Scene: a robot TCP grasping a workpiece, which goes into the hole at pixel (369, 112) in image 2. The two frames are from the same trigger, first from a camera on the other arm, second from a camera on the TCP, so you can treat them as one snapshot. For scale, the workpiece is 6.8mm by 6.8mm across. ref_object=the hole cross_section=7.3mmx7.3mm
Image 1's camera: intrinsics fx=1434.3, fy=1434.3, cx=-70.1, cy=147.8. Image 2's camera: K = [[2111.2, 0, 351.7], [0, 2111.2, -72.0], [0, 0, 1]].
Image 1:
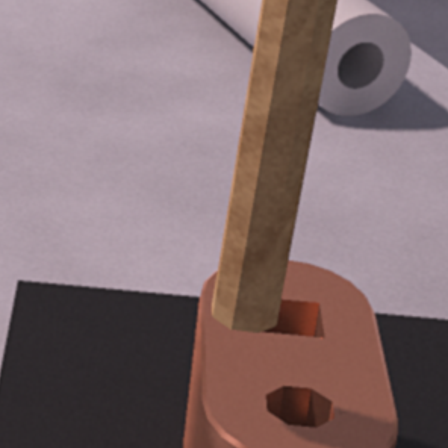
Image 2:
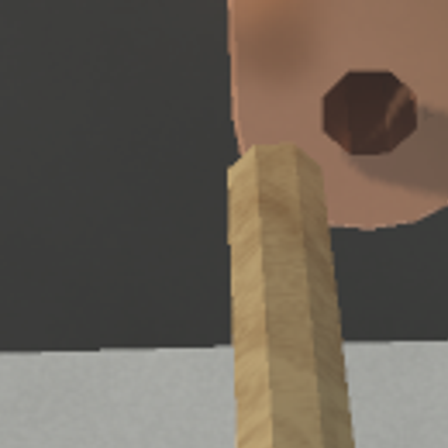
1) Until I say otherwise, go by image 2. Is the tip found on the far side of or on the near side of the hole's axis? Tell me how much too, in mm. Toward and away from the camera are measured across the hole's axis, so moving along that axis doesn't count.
0 mm
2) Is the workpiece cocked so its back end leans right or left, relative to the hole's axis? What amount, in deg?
2° right
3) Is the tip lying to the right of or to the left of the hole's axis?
Left
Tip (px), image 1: (243, 314)
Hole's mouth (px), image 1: (299, 406)
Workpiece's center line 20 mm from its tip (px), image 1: (272, 150)
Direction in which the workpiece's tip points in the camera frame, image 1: [-0.05, 0.89, 0.46]
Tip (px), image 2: (275, 185)
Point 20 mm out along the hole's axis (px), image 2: (380, 246)
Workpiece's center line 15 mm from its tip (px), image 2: (283, 296)
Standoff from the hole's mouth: 11 mm
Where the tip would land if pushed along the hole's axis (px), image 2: (275, 113)
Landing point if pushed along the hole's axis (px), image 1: (232, 398)
